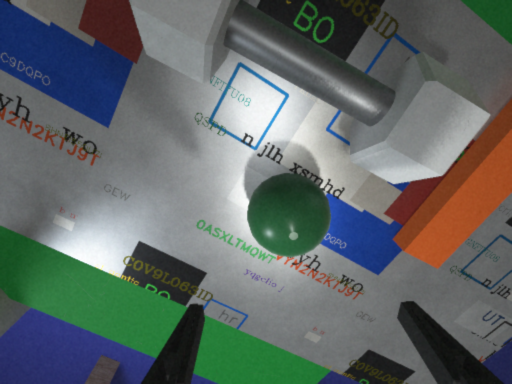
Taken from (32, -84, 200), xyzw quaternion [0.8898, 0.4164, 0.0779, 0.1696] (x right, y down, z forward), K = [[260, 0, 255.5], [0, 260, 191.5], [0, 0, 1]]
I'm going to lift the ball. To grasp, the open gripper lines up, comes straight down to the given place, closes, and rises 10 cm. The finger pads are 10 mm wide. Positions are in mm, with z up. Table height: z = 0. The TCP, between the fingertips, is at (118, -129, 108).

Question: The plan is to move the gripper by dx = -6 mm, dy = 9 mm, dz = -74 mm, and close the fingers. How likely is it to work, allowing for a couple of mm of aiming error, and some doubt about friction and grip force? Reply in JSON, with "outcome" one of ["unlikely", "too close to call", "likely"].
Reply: {"outcome": "likely"}

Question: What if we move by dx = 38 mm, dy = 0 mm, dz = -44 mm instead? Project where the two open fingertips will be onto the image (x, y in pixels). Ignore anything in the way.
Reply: (256, 292) and (392, 290)

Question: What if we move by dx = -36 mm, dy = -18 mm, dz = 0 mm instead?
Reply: (117, 282) and (321, 279)

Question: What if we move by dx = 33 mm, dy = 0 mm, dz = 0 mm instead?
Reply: (251, 351) and (431, 349)

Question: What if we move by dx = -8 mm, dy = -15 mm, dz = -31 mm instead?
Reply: (185, 273) and (340, 271)

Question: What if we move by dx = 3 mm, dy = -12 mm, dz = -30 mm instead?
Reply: (203, 283) and (356, 281)

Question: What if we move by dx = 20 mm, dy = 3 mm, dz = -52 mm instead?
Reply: (243, 264) and (377, 262)

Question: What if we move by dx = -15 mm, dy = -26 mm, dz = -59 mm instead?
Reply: (177, 248) and (309, 246)
